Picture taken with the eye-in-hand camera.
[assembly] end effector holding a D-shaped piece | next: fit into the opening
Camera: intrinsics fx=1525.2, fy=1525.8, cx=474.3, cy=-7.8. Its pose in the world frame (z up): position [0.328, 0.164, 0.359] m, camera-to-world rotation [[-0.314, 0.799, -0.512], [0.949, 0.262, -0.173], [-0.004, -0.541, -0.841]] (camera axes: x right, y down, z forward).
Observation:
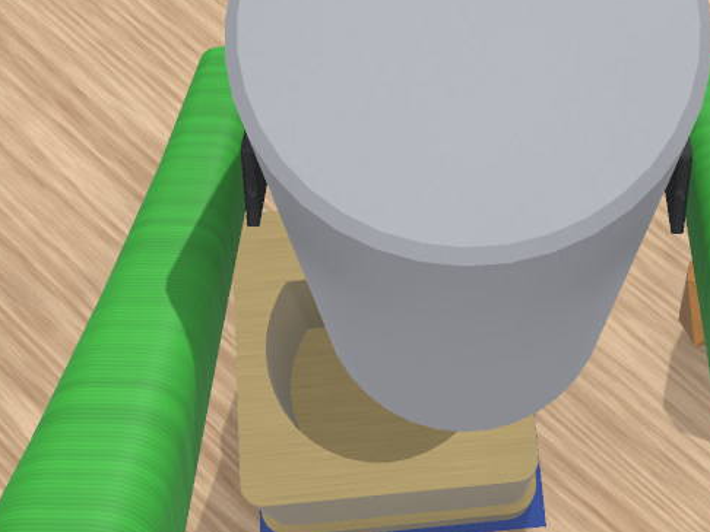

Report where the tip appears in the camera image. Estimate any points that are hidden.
[464, 285]

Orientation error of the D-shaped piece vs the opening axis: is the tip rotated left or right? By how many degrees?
0°

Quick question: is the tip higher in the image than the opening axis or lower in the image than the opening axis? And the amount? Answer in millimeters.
6.8 mm lower

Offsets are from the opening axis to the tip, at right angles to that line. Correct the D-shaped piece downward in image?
No

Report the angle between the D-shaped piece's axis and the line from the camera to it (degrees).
13

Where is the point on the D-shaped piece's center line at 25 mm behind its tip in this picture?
[465, 242]

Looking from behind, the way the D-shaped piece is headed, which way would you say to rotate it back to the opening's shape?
Counterclockwise.

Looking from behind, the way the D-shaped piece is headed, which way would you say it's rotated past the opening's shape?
Clockwise.

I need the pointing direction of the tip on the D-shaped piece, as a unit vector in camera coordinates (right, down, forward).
[-0.01, 0.40, 0.92]

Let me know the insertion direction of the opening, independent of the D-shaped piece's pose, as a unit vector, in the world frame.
[-0.15, -0.07, -0.99]

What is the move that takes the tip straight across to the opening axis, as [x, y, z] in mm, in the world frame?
[-1.3, -17.1, 1.4]

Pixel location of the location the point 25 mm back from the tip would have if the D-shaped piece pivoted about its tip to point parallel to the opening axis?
[465, 243]

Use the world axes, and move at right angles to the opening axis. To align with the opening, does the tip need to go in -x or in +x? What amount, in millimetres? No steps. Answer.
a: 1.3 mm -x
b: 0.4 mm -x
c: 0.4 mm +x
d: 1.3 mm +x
a

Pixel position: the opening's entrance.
[381, 342]

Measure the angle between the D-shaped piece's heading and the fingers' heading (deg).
57

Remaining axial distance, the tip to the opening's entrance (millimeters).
Unclear when looking along the axis: probably 58 to 90 mm. A side view would settle it.

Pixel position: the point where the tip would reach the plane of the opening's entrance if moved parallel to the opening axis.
[462, 378]

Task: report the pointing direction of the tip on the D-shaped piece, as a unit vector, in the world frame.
[-0.15, -0.06, -0.99]
